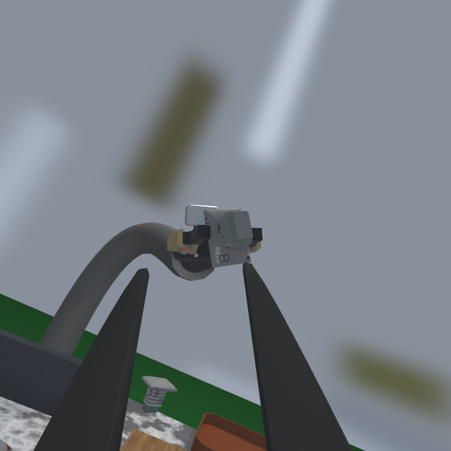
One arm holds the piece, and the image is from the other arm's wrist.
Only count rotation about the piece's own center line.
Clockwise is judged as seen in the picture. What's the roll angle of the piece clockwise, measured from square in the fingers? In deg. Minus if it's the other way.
-9

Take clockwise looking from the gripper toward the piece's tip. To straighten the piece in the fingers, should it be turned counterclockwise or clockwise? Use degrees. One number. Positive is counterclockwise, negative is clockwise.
9
